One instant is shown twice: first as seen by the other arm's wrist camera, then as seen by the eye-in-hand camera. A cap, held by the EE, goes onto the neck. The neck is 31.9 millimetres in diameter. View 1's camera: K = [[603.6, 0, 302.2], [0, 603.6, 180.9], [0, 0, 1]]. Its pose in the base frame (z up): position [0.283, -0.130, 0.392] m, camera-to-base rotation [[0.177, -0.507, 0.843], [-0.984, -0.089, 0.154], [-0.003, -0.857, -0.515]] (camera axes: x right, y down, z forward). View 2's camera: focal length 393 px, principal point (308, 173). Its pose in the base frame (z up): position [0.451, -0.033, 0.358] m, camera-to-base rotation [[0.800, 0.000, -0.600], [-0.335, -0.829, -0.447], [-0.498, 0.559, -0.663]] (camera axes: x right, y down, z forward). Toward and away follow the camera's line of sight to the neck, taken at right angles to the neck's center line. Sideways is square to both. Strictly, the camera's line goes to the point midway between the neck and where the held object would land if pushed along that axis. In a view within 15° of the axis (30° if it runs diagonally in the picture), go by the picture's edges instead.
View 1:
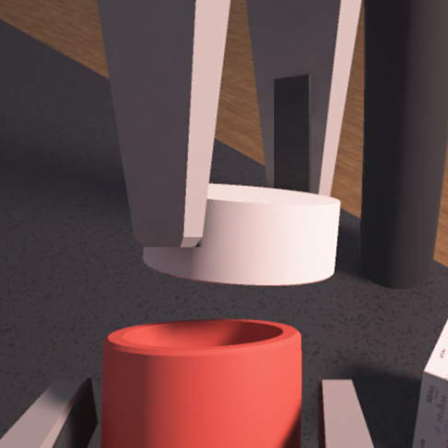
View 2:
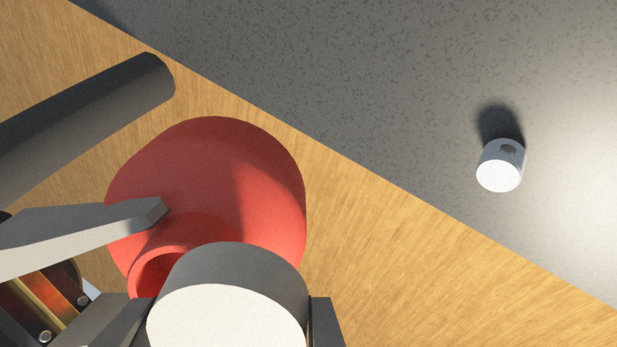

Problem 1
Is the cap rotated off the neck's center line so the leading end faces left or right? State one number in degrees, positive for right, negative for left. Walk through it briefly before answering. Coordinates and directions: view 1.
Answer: Leading end at (239, 263)
10 mm back along its center line: (243, 213)
If it were straight, that would be at (240, 213)
The difference has a component of 3.7 px right
At about 5.04 px/mm, that's 3.7 / 5.04 = 0.7 mm
Its back end leans asin(0.7 / 10) = 4° that way, so its leading end points left
Final answer: -4
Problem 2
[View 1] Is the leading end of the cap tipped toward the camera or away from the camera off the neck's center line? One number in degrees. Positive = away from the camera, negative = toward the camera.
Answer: 9
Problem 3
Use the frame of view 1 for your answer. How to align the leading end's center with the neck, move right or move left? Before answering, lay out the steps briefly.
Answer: Leading end at (239, 263), neck at (204, 332)
Gap along the axis ≈ 10.2 mm
Pushed straight on, it lands at (239, 315)
Its miss has a component of 34.6 px right
Scale that way ≈ 5.56 px/mm
Offset = 34.6 / 5.56 = 6.2 mm
Final answer: Left
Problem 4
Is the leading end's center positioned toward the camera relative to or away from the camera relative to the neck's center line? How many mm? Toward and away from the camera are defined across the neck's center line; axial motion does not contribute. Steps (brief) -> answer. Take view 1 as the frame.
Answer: View 1: leading end at (239, 263), neck at (204, 332)
View 2: leading end at (238, 295), neck at (180, 290)
Let g be the gap along the axis, d the offset away from view 1's camera, and s the offset to the right in view 1
s ≈ 6.2 mm
In view 1 it looks 13.1 mm out along the axis: 0.99 g + 0.16 d = 13.1
In view 2 it looks -3.6 mm out along the axis: 0.65 g - 0.66 d + 0.36 s = -3.6
Solving: g = 10.2 mm, d = 18.9 mm
Final answer: Away, 18.9 mm
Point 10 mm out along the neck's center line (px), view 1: (205, 271)
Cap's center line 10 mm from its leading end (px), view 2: (230, 327)
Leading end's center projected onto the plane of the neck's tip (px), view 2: (244, 272)
